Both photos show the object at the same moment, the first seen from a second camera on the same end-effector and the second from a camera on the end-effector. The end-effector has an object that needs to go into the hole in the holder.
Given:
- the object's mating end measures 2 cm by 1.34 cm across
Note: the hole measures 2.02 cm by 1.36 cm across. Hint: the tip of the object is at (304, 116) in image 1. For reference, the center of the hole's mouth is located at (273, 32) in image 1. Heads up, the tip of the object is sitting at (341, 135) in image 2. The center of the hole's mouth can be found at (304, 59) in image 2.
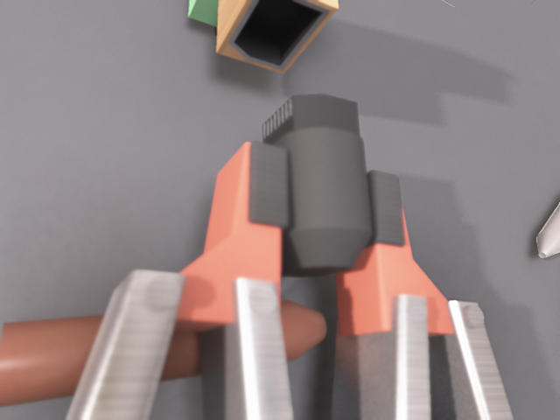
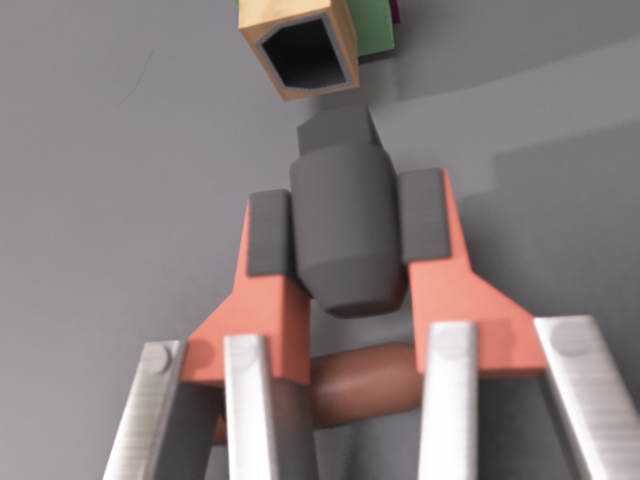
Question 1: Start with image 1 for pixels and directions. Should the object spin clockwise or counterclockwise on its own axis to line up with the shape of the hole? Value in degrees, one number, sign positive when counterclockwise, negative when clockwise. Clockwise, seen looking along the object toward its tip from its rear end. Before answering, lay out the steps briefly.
Across its tip, its midline runs from (276, 110) to (330, 121)
Matched to the hole, that would run from (276, 110) to (330, 121)
So it's rolled about 0°
So: 0

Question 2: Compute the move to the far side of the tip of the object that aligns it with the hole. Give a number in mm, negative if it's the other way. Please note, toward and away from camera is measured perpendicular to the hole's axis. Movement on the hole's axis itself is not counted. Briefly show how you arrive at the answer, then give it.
Image 1: tip at (304, 116), hole at (273, 32)
Image 2: tip at (341, 135), hole at (304, 59)
Let g be the gap along the axis, d the offset away from image 1's camera, and s the offset to the right in image 1
s ≈ 6.4 mm
In image 1 it looks 16.9 mm out along the axis: 0.75 g + 0.66 d - 0.03 s = 16.9
In image 2 it looks 6.8 mm across the axis (right is positive): 0.72 d + 0.69 s = 6.8
Solving: g = 19.9 mm, d = 3.3 mm
So: -3.3

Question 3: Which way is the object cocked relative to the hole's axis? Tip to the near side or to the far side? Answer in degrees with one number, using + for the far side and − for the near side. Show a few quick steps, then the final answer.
If it were straight, the object would be seen about 59° from end-on
It's seen about 63° from end-on
Its rear end leans 63 - 59 = 4° to the far side, so its tip points to the near side
So: -4

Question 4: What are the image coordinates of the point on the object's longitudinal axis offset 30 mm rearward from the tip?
(311, 253)

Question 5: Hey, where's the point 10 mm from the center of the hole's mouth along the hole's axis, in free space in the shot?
(273, 69)

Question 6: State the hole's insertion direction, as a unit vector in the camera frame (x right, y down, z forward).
[-0.02, -0.94, 0.34]

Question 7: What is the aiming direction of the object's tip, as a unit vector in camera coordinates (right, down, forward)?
[-0.04, -0.96, 0.26]

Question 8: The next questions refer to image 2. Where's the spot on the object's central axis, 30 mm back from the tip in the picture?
(360, 289)

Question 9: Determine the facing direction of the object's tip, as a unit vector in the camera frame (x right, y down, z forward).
[-0.10, -0.95, 0.31]

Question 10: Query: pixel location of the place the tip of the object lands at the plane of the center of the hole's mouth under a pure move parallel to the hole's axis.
(337, 52)

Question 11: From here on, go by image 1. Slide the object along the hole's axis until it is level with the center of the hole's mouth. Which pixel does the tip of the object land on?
(301, 41)
